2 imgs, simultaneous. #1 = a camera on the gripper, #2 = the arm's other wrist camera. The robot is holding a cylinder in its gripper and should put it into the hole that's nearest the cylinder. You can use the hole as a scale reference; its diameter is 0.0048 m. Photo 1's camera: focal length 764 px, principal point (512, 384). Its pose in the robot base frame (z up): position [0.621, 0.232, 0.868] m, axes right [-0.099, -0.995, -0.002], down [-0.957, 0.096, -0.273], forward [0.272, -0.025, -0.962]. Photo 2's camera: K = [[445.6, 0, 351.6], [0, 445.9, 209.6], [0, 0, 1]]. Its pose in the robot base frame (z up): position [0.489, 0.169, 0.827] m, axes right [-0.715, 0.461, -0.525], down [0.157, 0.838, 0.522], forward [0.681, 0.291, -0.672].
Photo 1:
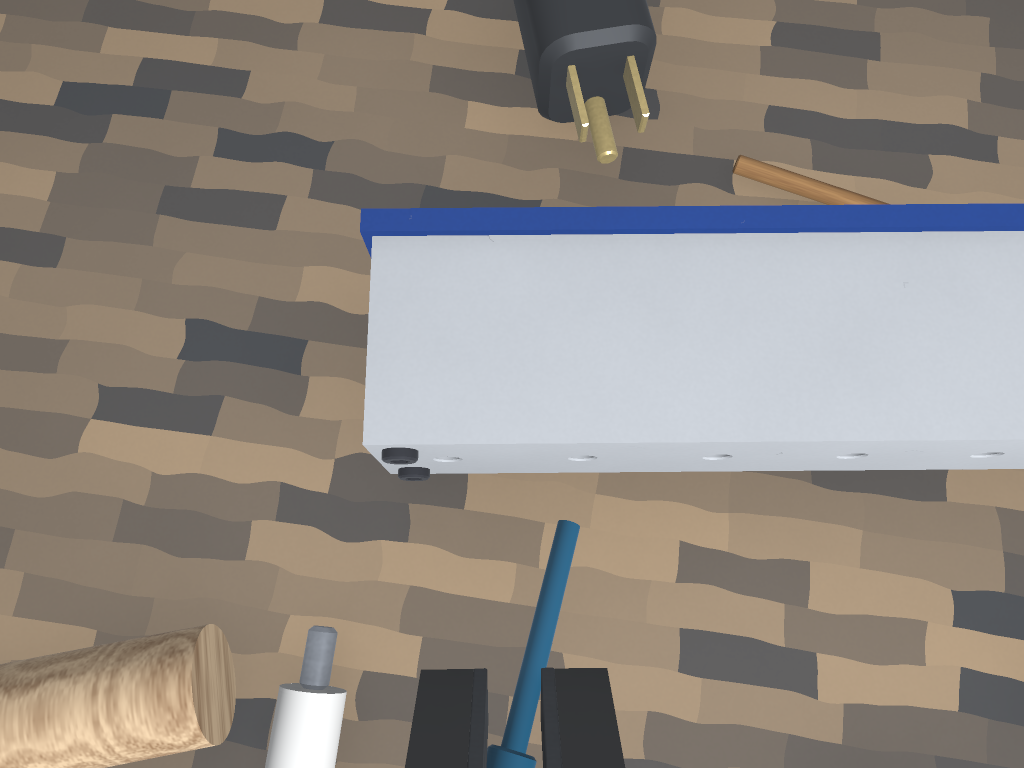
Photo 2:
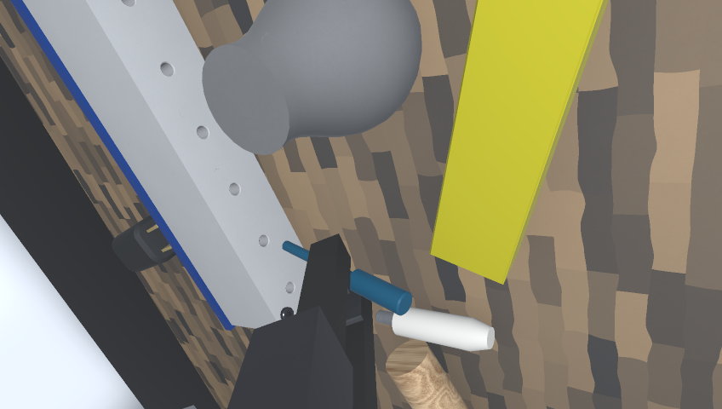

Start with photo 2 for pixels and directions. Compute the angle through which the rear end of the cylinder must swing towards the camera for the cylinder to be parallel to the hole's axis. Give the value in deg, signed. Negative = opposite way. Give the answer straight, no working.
-1
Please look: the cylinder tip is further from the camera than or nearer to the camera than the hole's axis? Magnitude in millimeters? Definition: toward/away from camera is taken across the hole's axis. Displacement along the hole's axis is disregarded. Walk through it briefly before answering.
Photo 2: tip at (286, 245), hole at (264, 240)
Photo 1: tip at (569, 524), hole at (582, 458)
Let g be the gap along the axis, d the offset away from photo 2's camera, and s the offset downward in photo 2
s ≈ 2.4 mm
In photo 2 it looks 8.6 mm out along the axis: 0.61 g + 0.79 d - 0.01 s = 8.6
In photo 1 it looks 11.8 mm out along the axis: 0.98 g + 0.14 d - 0.11 s = 11.8
Solving: g = 12.1 mm, d = 1.6 mm
=> Further, 1.6 mm
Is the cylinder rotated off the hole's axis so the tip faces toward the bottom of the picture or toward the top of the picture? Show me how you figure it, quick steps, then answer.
Tip at (286, 245)
50 mm back along its center line: (379, 291)
If it were straight, that would be at (385, 241)
The difference has a component of 50.4 px toward the bottom of the picture
At about 3.03 px/mm, that's 50.4 / 3.03 = 16.6 mm
Its rear end leans asin(16.6 / 50) = 19° that way, so its tip points toward the top of the picture
=> Up
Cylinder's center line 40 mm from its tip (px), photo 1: (510, 761)
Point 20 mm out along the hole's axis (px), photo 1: (586, 569)
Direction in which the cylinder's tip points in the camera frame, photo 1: [0.27, -0.86, 0.44]
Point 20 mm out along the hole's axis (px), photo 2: (296, 238)
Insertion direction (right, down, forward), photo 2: [-0.75, 0.08, 0.65]
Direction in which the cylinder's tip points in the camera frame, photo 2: [-0.72, -0.26, 0.65]
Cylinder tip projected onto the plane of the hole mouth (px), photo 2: (267, 246)
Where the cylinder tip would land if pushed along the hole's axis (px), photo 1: (567, 458)
